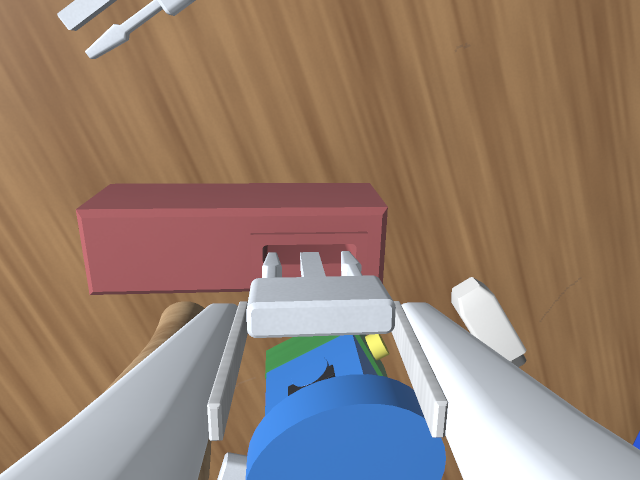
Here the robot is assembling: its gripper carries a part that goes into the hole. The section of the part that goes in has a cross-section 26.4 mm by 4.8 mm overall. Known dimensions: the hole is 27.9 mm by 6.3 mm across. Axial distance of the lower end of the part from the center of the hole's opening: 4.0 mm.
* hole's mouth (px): (309, 254)
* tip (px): (309, 259)
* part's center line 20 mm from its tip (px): (314, 281)
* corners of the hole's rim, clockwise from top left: (262, 245), (356, 243), (355, 263), (262, 264)
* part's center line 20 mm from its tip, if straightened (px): (314, 289)
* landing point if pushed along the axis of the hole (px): (308, 254)

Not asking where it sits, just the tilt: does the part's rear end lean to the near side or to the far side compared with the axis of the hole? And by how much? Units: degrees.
6° to the near side

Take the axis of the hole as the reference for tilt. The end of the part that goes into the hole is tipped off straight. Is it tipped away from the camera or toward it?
away
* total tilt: 6°
